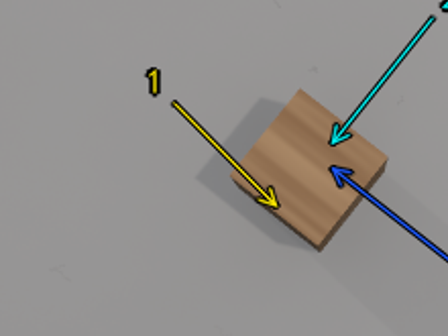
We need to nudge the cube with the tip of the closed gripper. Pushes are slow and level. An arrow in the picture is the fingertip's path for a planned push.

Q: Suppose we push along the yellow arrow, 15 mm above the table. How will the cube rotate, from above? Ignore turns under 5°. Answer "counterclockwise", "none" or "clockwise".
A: counterclockwise
